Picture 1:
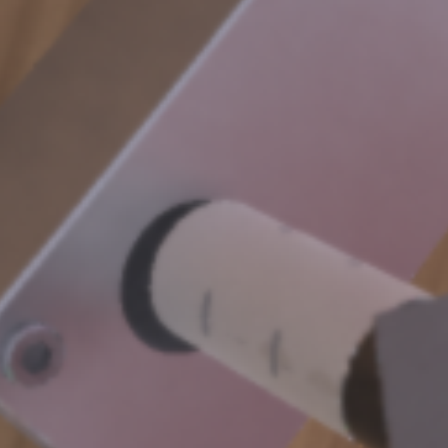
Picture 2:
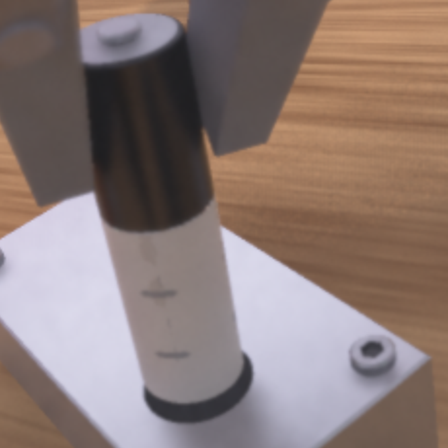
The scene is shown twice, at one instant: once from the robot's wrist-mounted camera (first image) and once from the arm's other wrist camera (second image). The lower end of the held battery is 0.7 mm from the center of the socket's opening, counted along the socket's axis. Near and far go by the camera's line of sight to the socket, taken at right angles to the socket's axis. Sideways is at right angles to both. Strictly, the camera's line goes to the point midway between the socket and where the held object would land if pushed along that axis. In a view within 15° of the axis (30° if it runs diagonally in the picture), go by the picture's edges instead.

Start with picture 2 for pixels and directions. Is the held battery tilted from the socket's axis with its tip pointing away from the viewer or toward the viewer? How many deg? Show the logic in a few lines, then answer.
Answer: Tip at [192, 367]
50 mm back along its center line: [120, 37]
If it were straight, that would be at [82, 49]
The difference has a component of 1.1 px away from the viewer
At about 3.5 px/mm, that's 1.1 / 3.5 = 0.3 mm
Its rear end leans asin(0.3 / 50) = 0° that way
So: 0 deg
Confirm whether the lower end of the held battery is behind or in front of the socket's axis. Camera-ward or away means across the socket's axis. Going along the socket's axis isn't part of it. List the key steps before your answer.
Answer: Picture 2: tip at [192, 367], socket at [197, 380]
Picture 1: tip at [209, 268], socket at [190, 278]
Let g be the gap along the axis, d the offset away from picture 2's camera, and s the offset to the right in picture 2
s ≈ -0.1 mm
In picture 2 it looks 1.9 mm out along the axis: 0.71 g + 0.7 d = 1.9
In picture 1 it looks -1.6 mm across the axis (down is positive): -0.8 d + 0.59 s = -1.6
Solving: g = 0.8 mm, d = 1.9 mm
So: behind
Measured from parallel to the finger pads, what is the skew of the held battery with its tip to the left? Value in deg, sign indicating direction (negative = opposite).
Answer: -1
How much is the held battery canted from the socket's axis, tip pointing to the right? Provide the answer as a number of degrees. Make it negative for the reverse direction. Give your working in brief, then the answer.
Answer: Tip at [192, 367]
50 mm back along its center line: [120, 37]
If it were straight, that would be at [82, 49]
The difference has a component of 40.1 px to the right
At about 9.11 px/mm, that's 40.1 / 9.11 = 4.4 mm
Its rear end leans asin(4.4 / 50) = 5° that way, so its tip points to the left
So: -5
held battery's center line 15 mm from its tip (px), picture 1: [306, 321]
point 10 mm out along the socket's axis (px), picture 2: [180, 329]
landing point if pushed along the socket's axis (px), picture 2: [193, 371]
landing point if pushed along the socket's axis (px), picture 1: [205, 266]
